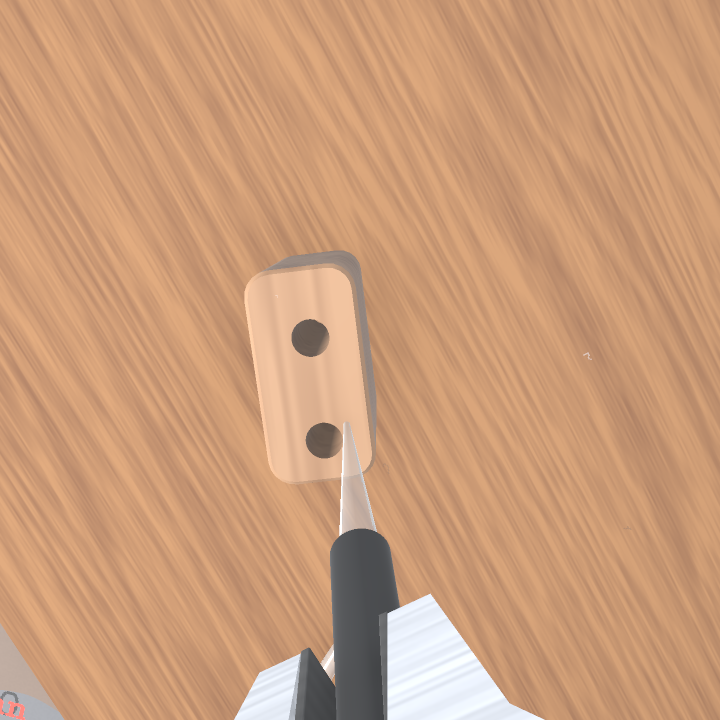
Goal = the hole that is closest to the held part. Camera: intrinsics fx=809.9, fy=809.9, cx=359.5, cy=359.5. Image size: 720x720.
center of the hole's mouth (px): [324, 440]
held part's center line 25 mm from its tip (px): [352, 481]
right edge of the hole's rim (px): [342, 444]
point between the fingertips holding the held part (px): [373, 676]
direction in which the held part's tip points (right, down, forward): [-0.06, -0.34, 0.94]
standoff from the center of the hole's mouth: 0.3 mm
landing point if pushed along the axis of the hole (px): [346, 424]
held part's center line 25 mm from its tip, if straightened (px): [341, 460]
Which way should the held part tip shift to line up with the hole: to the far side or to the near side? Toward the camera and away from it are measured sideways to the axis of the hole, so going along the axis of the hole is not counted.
far side
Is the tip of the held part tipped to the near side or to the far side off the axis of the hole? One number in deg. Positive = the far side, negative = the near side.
-8
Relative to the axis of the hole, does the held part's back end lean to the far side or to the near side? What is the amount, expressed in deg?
8° to the far side
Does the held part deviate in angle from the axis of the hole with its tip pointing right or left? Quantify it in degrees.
6° left
